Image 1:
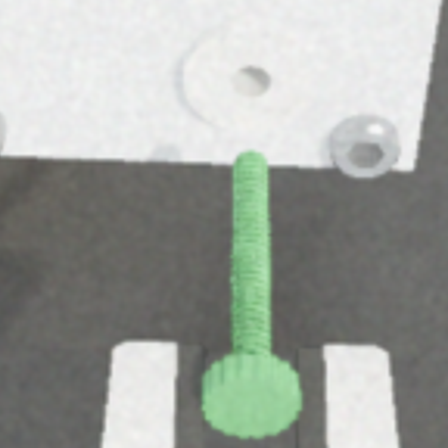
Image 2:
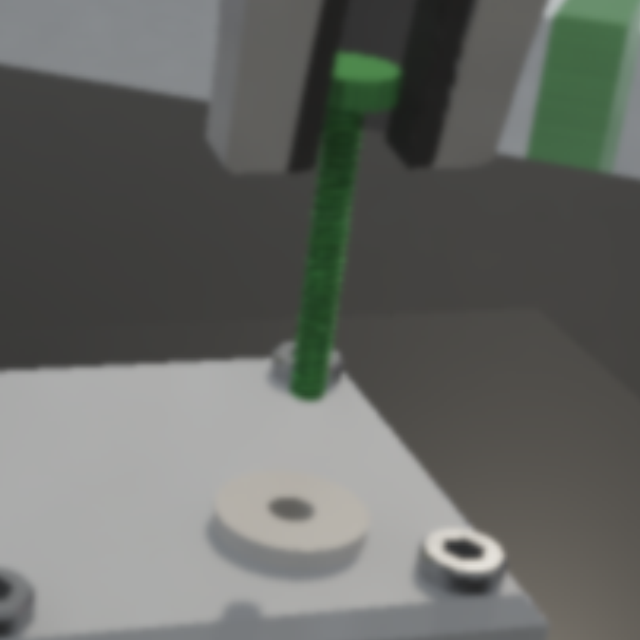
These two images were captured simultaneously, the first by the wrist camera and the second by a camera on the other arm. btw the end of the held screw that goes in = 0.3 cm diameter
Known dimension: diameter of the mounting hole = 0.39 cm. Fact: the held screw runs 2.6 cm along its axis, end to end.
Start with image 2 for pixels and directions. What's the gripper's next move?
It's lined up and straight, so push it straight in.
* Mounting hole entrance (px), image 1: (251, 81)
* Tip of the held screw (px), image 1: (250, 160)
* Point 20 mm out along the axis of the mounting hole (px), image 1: (251, 241)
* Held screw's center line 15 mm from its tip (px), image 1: (250, 292)
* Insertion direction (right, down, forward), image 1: [0.01, -0.63, 0.78]
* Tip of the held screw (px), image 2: (306, 394)
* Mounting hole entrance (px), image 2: (291, 509)
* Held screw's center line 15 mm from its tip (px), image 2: (331, 214)
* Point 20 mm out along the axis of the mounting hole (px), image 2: (322, 282)
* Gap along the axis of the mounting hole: 10.5 mm
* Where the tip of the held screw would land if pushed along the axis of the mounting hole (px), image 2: (291, 509)
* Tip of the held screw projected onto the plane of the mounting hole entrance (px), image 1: (250, 82)
